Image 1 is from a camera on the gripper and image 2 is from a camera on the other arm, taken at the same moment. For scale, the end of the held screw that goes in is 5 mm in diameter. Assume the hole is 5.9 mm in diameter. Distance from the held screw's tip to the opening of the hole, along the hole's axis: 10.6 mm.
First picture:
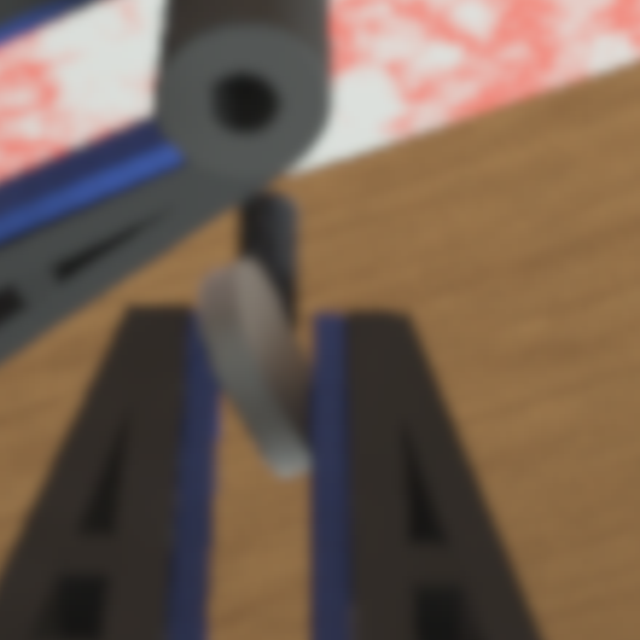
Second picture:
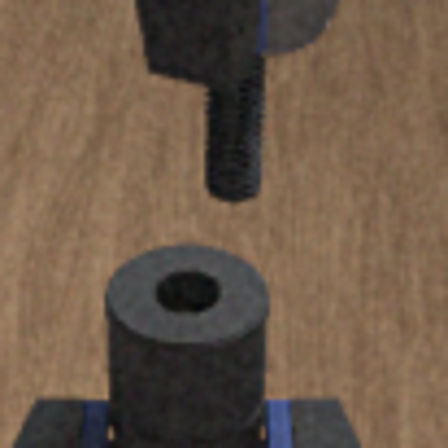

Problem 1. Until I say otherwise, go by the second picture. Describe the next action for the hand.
Shift the held screw 4 mm to the left and 1 mm nearer to the camera. Then guide it straight in.
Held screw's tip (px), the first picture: (268, 214)
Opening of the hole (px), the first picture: (242, 104)
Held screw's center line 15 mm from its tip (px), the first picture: (265, 334)
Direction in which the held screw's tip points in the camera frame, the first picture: [0.03, -0.53, 0.85]
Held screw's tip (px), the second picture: (233, 187)
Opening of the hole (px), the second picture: (187, 291)
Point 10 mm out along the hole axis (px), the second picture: (187, 198)
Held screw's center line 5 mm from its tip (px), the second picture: (234, 137)
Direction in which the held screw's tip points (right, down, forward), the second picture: [0.00, 0.78, 0.62]
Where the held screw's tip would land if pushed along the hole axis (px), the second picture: (231, 286)
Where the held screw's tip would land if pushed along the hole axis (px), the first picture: (270, 139)
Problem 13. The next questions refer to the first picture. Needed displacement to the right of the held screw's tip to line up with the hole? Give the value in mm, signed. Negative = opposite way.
-2
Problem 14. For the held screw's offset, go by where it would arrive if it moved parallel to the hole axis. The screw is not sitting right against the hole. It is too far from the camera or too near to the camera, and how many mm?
Too far from the camera, by 3 mm.
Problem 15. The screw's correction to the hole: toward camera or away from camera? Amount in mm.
Toward camera, 3 mm.
